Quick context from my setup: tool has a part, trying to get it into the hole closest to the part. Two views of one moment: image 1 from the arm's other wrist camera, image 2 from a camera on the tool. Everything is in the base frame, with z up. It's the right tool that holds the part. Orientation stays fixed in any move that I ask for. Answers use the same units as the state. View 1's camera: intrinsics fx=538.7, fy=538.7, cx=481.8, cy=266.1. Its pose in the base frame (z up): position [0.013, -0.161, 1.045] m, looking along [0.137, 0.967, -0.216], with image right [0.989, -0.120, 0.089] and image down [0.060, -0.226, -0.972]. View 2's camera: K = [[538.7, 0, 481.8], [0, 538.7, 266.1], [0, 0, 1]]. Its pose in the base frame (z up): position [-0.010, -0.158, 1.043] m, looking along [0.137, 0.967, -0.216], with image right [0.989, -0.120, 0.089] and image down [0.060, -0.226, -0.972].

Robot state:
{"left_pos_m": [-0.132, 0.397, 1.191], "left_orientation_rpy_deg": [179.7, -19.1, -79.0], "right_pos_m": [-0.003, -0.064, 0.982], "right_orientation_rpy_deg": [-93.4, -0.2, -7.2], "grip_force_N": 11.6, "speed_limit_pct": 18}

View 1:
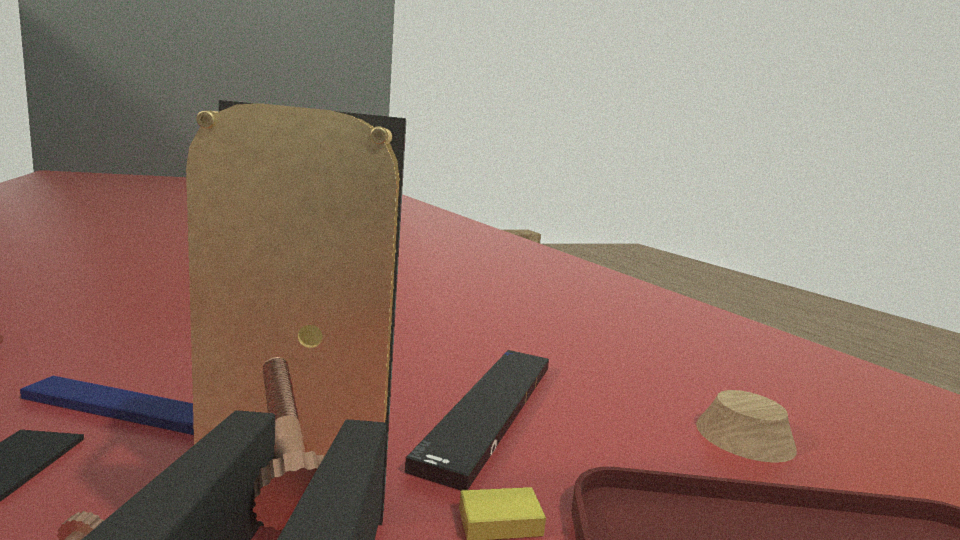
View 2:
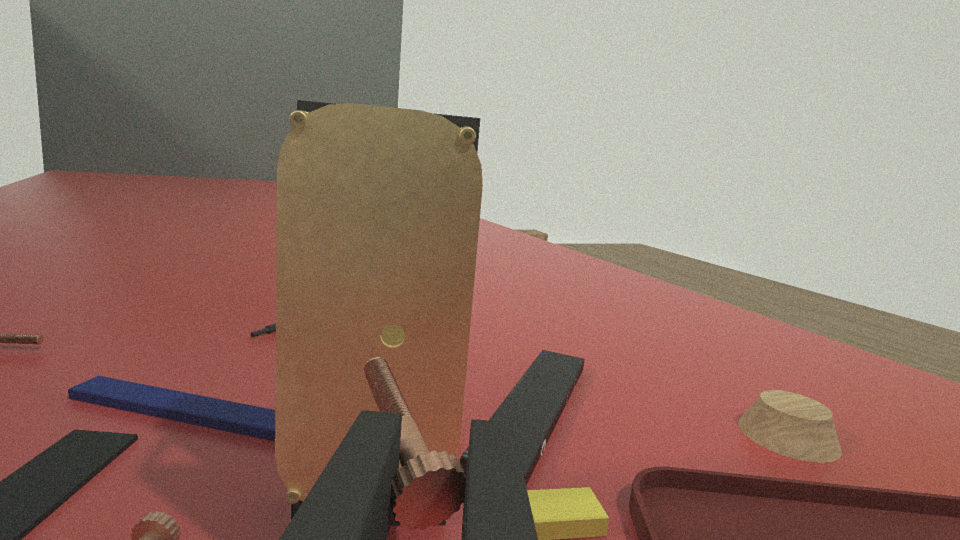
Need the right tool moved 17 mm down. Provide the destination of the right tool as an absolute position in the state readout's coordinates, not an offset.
[-0.003, -0.064, 0.965]
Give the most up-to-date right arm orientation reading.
[-93.4, -0.2, -7.2]
